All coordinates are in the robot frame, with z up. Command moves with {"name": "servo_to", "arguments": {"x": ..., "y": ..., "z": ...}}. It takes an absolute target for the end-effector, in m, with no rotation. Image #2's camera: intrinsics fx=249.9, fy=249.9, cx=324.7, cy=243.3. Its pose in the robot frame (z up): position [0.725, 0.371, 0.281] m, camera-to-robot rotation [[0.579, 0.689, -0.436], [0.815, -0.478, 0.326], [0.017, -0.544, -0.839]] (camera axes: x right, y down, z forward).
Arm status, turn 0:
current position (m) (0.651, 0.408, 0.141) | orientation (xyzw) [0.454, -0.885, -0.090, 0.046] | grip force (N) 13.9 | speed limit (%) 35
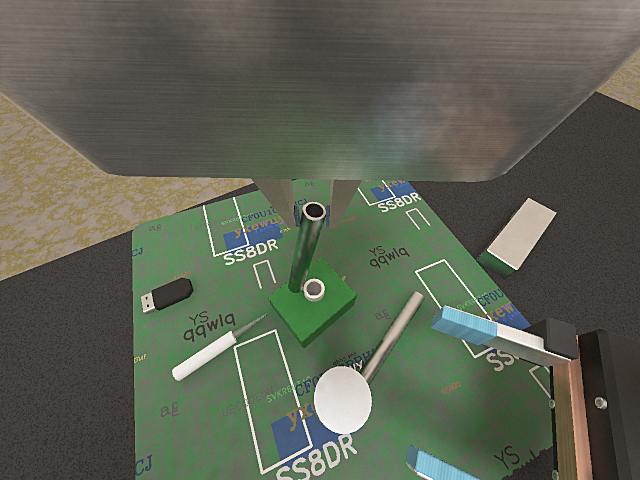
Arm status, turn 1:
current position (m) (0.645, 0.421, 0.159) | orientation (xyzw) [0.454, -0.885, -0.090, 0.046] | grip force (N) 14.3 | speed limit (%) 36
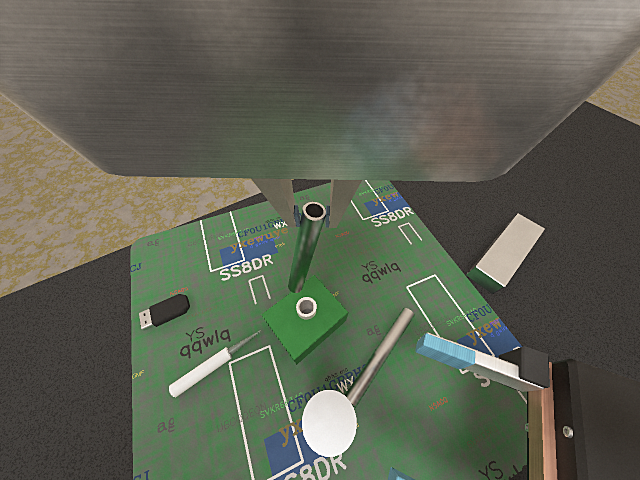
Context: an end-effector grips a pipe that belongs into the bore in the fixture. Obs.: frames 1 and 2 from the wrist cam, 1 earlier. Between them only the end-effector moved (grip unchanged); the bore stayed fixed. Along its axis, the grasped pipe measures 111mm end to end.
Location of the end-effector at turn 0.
(0.651, 0.408, 0.141)

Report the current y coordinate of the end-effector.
0.421 m

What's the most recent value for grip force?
14.3 N
